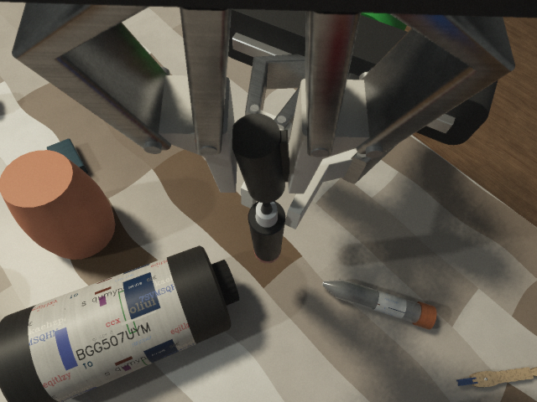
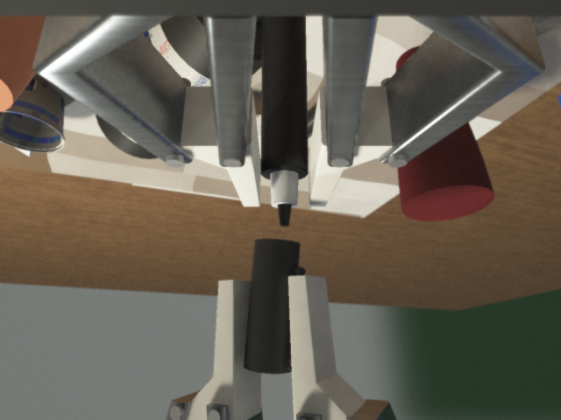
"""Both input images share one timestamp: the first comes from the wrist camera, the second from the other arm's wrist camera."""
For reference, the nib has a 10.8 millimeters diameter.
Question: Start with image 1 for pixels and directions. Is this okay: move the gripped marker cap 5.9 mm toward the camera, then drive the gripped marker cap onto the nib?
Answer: No. Tilt the gripped marker cap's rear end 5 degrees right, pivoting on its leading end. Then make that move, and push it straight on.
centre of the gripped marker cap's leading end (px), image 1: [266, 185]
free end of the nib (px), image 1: [266, 203]
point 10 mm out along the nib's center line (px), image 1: [266, 195]
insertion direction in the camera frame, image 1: [0.00, 0.33, 0.95]
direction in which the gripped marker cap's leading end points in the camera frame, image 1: [0.08, 0.33, 0.94]
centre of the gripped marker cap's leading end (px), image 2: [277, 241]
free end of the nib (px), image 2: [284, 226]
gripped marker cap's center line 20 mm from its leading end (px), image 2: [273, 299]
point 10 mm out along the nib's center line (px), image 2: [284, 253]
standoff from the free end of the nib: 6.6 mm
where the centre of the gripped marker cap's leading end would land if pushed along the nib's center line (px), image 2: [277, 223]
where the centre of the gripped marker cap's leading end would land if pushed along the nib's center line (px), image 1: [266, 190]
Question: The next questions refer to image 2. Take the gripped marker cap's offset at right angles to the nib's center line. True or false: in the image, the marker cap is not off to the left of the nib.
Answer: False
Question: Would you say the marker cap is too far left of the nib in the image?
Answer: Yes
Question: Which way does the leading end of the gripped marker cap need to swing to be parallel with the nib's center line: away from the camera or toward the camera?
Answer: away
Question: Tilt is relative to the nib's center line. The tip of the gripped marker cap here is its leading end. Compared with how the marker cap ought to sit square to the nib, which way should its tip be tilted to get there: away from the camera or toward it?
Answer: Away from the camera
